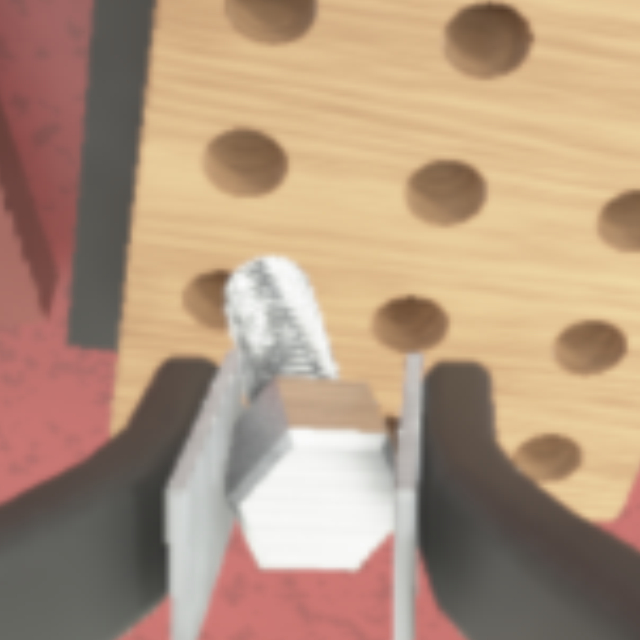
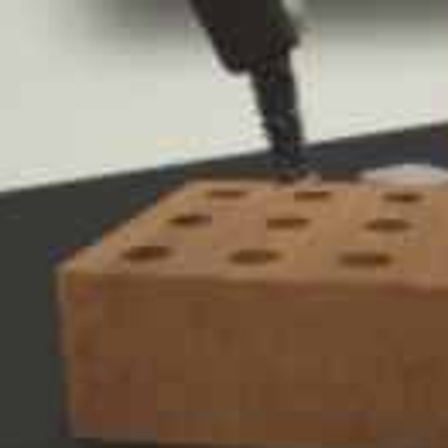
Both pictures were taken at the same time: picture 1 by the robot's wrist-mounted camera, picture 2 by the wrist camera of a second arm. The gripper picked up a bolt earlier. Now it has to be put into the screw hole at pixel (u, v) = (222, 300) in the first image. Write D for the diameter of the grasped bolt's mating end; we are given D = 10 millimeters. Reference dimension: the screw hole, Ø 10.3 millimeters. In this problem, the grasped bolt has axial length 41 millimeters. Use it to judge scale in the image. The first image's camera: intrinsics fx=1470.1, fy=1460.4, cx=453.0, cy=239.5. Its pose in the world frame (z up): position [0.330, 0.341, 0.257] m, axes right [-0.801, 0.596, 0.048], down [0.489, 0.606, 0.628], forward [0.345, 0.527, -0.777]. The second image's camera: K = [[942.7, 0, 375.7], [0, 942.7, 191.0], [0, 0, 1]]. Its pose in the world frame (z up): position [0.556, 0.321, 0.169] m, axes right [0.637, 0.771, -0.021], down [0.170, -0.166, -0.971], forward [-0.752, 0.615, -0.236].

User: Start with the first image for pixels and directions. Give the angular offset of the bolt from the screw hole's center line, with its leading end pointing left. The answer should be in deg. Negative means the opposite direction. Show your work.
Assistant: Leading end at [267, 291]
30 mm back along its center line: [306, 438]
If it were straight, that would be at [252, 487]
The difference has a component of 48.5 px right
At about 10.17 px/mm, that's 48.5 / 10.17 = 4.8 mm
Its tail end leans asin(4.8 / 30) = 9° that way, so its leading end points left
Final answer: +9
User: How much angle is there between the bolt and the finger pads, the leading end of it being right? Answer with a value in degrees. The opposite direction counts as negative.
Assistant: -14
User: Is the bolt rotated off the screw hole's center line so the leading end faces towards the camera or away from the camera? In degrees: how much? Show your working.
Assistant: Leading end at [267, 291]
30 mm back along its center line: [306, 438]
If it were straight, that would be at [252, 487]
The difference has a component of 44.4 px towards the camera
At about 6.88 px/mm, that's 44.4 / 6.88 = 6.5 mm
Its tail end leans asin(6.5 / 30) = 13° that way, so its leading end points away from the camera
Final answer: away, 13°
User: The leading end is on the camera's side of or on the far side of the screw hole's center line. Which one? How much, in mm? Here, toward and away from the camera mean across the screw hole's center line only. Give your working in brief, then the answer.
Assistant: The first image: leading end at [267, 291], screw hole at [222, 300]
The second image: leading end at [296, 184], screw hole at [366, 260]
Let g be the gap along the axis, d the offset away from the first image's camera, and s the offset to the right in the first image
s ≈ 5.2 mm
In the first image it looks -1.6 mm out along the axis: 0.66 g + 0.75 d - 0.02 s = -1.6
In the second image it looks 15.0 mm out along the axis: 0.95 g - 0.04 d + 0.3 s = 15.0
Solving: g = 13.6 mm, d = -13.9 mm
Final answer: camera's side, 13.9 mm
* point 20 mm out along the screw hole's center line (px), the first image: [210, 412]
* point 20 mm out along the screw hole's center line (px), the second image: [364, 156]
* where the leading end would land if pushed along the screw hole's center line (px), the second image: [299, 251]
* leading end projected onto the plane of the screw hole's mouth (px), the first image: [272, 219]
